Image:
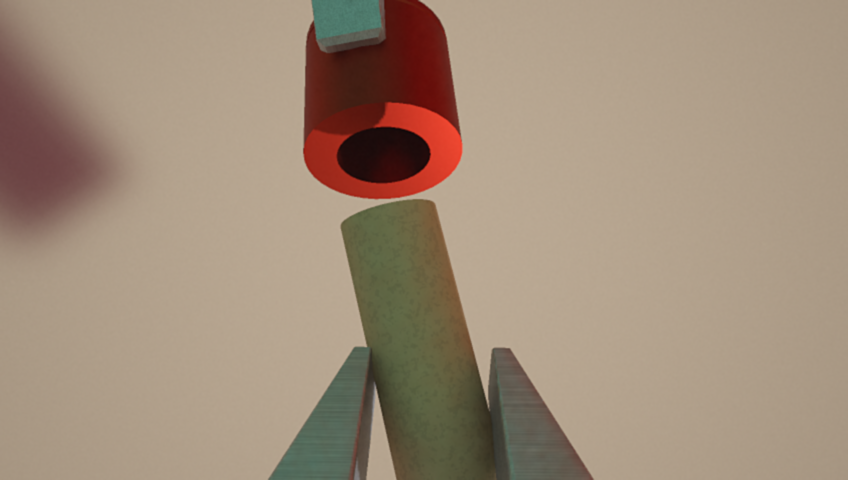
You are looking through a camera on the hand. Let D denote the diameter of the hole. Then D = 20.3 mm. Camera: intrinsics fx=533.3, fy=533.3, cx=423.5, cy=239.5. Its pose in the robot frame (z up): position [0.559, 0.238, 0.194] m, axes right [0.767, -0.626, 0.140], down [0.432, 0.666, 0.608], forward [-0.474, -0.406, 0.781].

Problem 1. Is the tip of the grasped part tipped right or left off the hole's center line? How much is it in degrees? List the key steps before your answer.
Tip at [388, 216]
30 mm back along its center line: [425, 369]
If it were straight, that would be at [397, 369]
The difference has a component of 28.5 px right
At about 5.66 px/mm, that's 28.5 / 5.66 = 5.0 mm
Its rear end leans asin(5.0 / 30) = 10° that way, so its tip points left
Answer: 10° left
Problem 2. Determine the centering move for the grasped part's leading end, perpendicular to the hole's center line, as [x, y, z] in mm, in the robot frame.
[-1.0, 0.0, 3.6]
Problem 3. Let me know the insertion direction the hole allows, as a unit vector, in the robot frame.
[-0.66, -0.72, -0.19]
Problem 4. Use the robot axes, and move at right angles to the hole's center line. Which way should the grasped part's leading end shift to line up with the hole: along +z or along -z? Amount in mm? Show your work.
Move right ≈ -0.1 mm, along [0.71, -0.69, 0.15]
Move to the far side ≈ 3.7 mm, along [-0.24, -0.03, 0.97]
z: -0.1 × 0.15 + 3.7 × 0.97 = 3.6 mm
Answer: 3.6 mm +z
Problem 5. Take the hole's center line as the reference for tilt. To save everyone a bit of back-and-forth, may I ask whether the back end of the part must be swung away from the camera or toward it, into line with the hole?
Toward
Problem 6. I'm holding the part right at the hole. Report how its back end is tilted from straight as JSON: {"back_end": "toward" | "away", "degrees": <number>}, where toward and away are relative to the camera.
{"back_end": "away", "degrees": 15}
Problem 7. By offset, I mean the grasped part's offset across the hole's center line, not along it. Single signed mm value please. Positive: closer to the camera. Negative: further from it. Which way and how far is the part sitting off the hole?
3.7
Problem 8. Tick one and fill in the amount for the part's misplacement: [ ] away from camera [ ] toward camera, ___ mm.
Toward camera, 3.7 mm
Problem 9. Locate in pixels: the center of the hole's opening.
[384, 157]
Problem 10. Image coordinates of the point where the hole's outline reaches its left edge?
[336, 159]
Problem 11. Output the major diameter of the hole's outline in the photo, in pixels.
94
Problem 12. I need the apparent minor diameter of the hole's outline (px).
56
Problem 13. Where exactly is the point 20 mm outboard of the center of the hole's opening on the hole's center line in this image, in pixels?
[389, 239]
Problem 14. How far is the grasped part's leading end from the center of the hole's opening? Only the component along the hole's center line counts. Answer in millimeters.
17.0 mm
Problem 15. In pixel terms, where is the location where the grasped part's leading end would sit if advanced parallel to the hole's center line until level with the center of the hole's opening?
[384, 146]
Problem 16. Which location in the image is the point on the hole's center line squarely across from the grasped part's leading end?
[388, 225]
